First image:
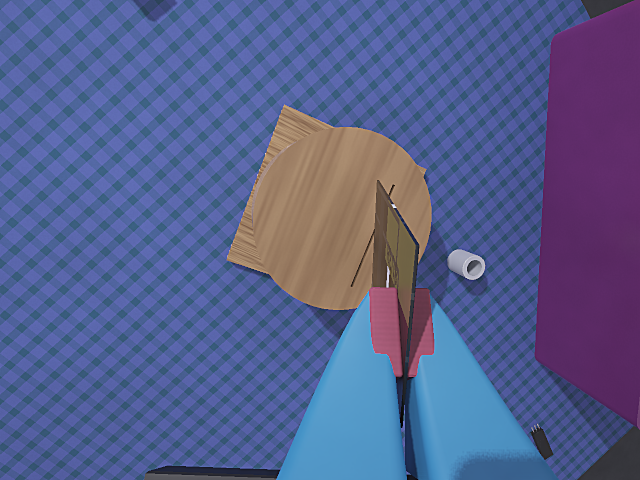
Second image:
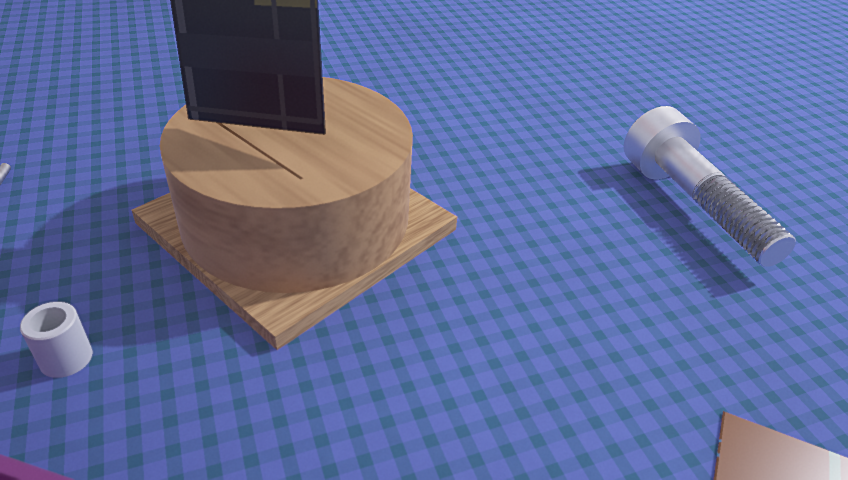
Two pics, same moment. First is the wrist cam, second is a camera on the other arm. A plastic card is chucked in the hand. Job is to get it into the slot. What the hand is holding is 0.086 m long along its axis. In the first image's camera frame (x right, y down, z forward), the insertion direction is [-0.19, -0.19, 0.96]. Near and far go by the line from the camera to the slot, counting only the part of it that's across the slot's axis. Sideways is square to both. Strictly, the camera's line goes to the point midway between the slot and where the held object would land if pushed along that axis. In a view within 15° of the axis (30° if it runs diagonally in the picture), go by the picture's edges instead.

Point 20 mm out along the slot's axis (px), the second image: [245, 93]
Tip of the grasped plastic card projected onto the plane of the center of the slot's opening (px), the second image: [256, 144]
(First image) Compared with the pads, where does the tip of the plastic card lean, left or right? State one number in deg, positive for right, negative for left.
0
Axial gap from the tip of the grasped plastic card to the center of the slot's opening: 7.1 mm
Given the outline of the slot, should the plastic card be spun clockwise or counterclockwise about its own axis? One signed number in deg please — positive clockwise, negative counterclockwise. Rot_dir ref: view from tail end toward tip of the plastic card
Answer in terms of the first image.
23
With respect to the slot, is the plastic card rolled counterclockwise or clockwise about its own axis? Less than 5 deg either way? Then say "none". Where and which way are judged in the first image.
Counterclockwise
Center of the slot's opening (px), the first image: [372, 236]
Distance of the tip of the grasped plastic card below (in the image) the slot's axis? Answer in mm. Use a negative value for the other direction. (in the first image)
-0.5
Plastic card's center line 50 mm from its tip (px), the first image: [389, 283]
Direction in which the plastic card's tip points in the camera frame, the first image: [0.04, -0.33, 0.94]
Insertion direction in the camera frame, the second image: [-0.06, 0.76, 0.65]
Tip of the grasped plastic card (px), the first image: [374, 236]
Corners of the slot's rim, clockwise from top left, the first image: [391, 186], [394, 187], [353, 285], [351, 284]
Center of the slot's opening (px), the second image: [251, 145]
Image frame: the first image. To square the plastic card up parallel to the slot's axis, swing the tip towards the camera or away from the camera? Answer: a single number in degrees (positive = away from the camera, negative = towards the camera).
-8
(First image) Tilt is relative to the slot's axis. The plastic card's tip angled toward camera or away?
away
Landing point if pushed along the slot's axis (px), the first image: [370, 234]
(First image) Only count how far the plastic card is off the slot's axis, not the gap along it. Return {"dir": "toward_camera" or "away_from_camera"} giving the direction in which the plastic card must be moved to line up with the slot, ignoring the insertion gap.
{"dir": "away_from_camera"}
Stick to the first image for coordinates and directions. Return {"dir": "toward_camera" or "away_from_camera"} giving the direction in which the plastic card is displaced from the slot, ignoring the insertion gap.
{"dir": "toward_camera"}
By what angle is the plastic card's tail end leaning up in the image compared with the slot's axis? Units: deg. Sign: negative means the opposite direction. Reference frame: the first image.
-14
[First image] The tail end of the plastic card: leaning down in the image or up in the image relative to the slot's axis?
Down
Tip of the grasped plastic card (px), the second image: [254, 126]
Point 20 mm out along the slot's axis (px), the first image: [387, 244]
